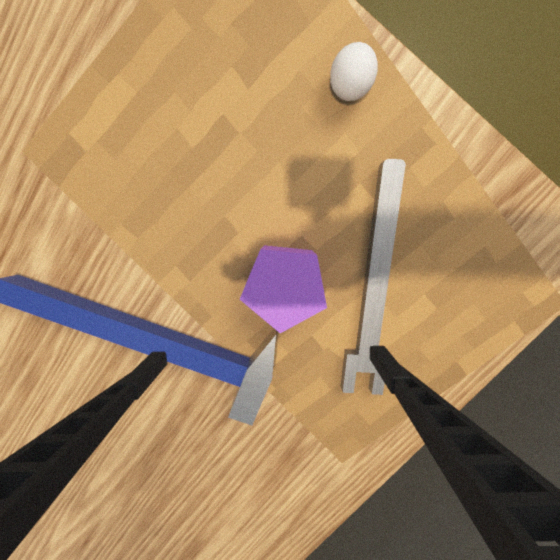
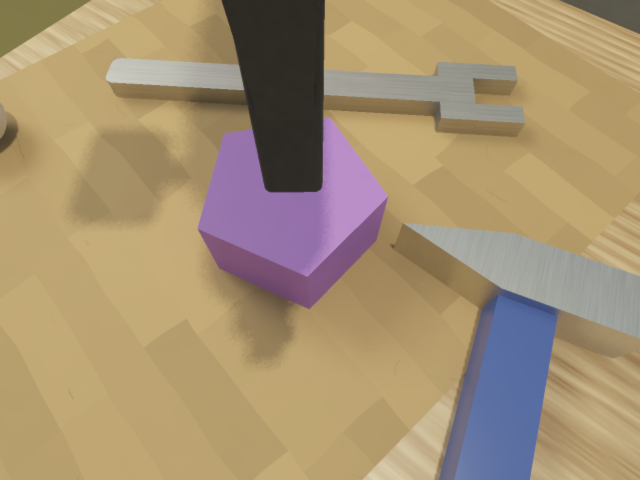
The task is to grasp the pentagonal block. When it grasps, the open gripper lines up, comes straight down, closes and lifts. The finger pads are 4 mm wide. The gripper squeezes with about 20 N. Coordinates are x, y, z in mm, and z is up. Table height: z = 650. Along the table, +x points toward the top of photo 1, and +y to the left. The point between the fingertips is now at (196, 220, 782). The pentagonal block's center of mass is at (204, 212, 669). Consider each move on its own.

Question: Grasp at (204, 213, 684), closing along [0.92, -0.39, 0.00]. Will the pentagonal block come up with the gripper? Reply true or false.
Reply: true

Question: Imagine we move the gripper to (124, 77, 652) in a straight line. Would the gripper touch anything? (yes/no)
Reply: yes

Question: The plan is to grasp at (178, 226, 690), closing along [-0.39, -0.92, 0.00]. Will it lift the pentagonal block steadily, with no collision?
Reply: No

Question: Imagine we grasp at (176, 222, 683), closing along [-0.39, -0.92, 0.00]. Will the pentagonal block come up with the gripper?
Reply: No.

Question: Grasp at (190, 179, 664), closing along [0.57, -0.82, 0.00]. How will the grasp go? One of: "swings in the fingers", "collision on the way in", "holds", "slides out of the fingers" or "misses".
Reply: collision on the way in

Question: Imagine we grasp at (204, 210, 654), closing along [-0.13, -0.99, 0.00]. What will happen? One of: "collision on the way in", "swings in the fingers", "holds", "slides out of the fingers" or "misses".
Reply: holds
